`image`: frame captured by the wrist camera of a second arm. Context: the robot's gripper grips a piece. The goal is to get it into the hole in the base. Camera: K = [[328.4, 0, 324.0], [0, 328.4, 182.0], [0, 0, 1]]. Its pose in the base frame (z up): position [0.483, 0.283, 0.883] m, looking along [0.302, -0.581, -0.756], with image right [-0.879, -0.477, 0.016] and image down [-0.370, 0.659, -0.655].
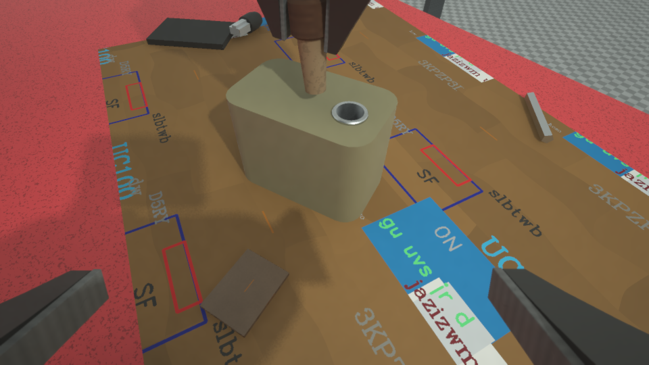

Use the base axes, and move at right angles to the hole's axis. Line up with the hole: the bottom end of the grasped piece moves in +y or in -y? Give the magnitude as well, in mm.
-y, 0.2 mm
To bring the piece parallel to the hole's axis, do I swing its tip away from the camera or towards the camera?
Away
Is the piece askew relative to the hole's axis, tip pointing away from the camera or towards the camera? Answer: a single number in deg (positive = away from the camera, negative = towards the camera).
-6.6
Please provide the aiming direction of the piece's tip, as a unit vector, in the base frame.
[-0.12, 0.07, -0.99]
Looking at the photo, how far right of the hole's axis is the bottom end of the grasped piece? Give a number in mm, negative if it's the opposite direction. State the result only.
-15.5
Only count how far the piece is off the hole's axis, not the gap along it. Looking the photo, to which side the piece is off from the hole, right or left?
Left
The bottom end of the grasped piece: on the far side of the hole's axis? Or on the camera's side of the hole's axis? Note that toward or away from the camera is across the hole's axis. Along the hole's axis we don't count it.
Far side
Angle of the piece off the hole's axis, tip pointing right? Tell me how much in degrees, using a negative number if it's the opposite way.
4.3
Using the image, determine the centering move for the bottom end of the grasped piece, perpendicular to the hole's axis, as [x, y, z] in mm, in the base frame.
[-17.2, -0.2, 0.0]
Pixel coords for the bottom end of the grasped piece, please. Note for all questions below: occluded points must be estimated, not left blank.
(315, 89)
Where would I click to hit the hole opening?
(350, 111)
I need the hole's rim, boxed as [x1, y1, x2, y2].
[336, 103, 364, 120]
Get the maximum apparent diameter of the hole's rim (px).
28 px
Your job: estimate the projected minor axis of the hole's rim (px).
17 px
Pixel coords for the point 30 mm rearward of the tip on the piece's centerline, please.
(310, 16)
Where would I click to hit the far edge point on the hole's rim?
(350, 103)
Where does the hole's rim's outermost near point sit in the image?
(350, 120)
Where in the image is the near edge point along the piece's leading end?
(314, 94)
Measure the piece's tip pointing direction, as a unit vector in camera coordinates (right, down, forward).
[0.05, 0.74, 0.67]
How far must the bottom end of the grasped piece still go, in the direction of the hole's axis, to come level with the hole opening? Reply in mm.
5.5 mm
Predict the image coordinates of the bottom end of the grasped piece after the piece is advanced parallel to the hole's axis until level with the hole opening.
(315, 100)
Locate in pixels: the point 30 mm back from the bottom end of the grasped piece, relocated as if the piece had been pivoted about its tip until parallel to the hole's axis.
(315, 19)
